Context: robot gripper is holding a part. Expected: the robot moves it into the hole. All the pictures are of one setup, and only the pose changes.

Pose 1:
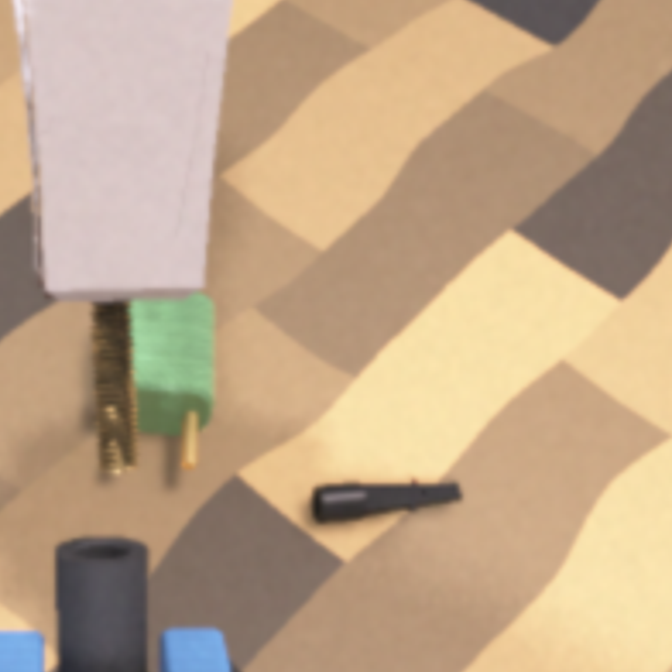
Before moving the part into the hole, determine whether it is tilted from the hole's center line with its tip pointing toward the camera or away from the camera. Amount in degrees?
2.0° toward

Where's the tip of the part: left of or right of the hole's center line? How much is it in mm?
2 mm right

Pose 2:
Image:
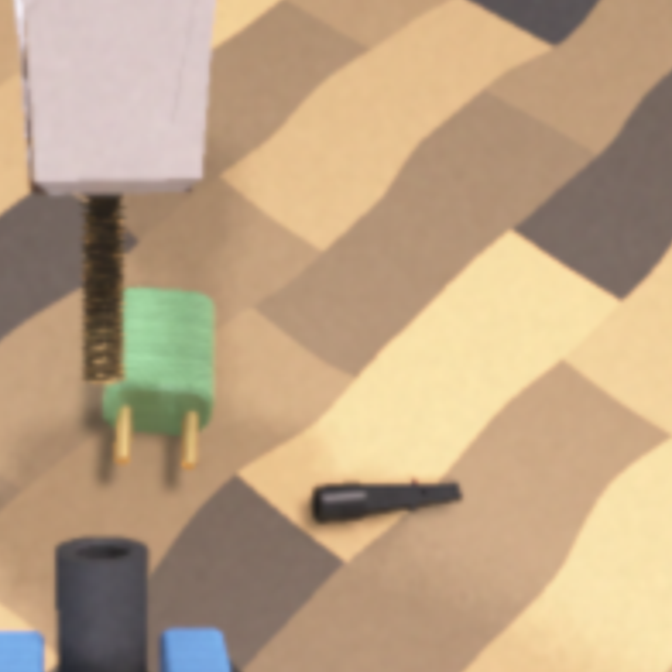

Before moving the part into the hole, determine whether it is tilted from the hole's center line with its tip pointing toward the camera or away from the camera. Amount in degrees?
0.6° away

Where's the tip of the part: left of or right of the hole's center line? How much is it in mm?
0 mm

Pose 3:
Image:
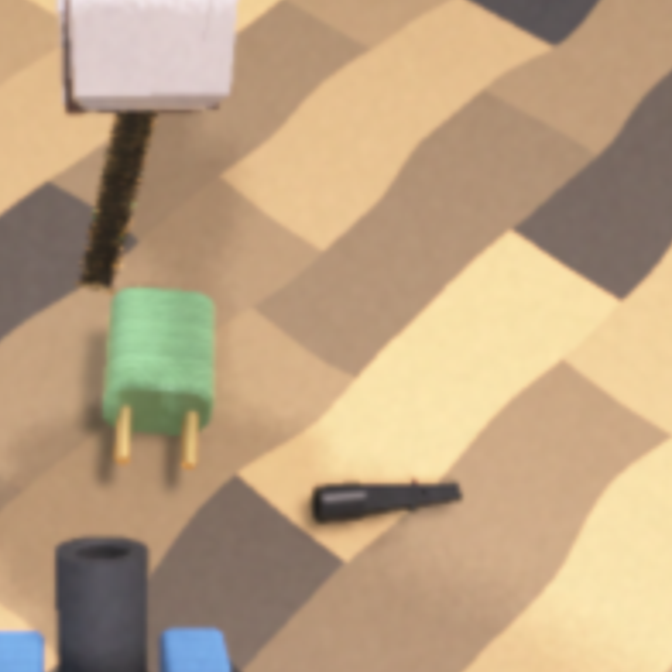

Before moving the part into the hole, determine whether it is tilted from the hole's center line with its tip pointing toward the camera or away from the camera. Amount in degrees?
7.9° toward

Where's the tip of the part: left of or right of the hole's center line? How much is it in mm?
1 mm left

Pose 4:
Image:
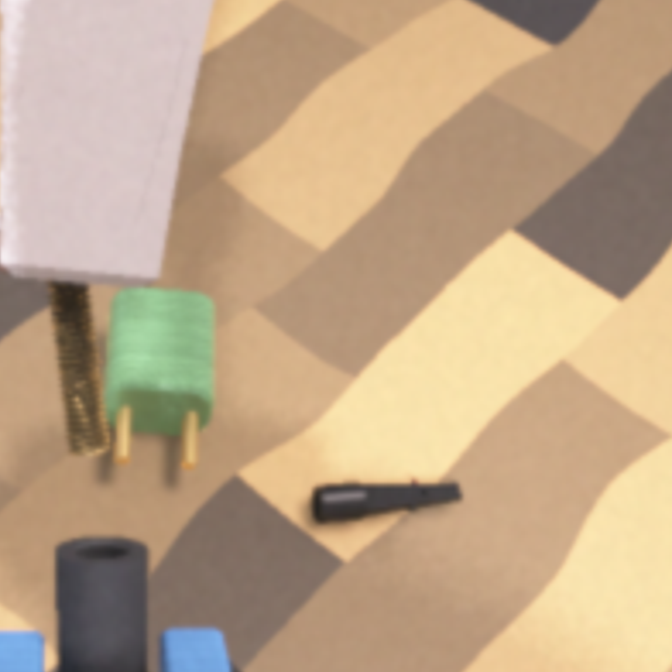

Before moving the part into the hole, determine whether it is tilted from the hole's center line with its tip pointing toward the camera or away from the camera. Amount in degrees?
0.4° away

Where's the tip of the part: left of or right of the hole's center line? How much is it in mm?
1 mm left

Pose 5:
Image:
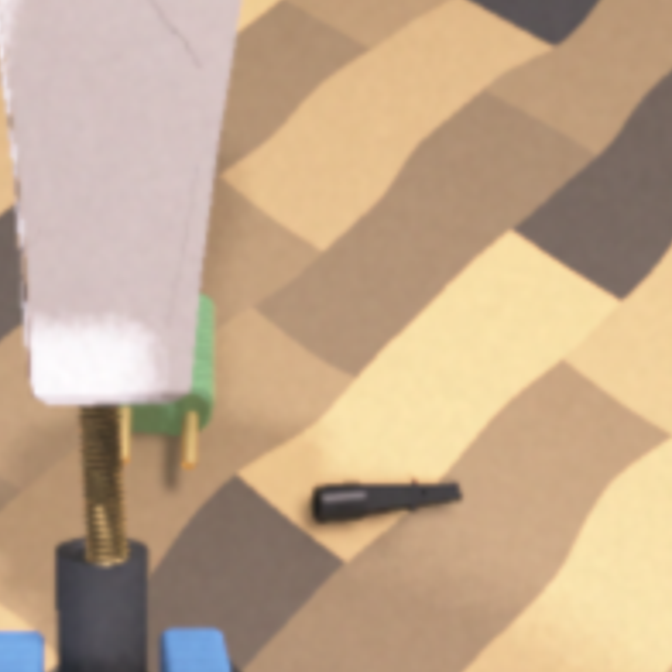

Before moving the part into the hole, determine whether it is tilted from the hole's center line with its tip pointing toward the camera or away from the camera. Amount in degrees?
2.9° toward

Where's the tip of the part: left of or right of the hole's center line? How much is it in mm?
1 mm right

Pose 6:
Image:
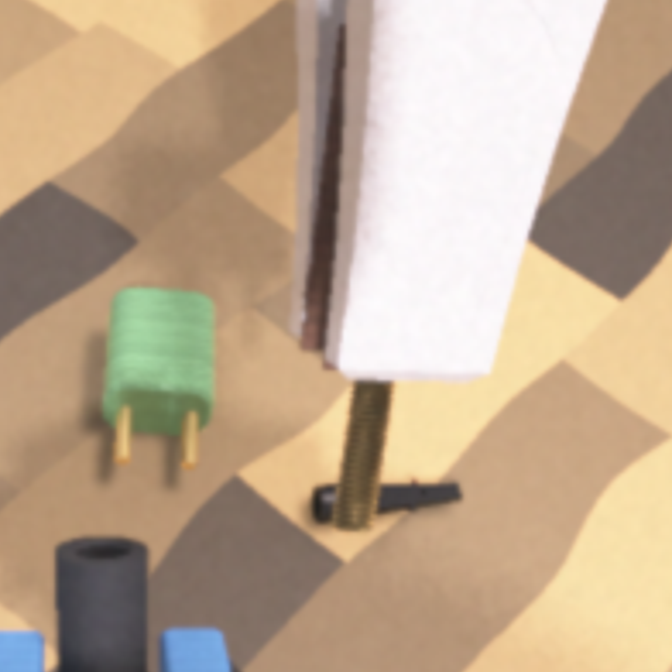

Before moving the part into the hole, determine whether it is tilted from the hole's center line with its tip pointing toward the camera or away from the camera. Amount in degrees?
2.1° away

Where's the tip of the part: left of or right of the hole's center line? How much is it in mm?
29 mm right
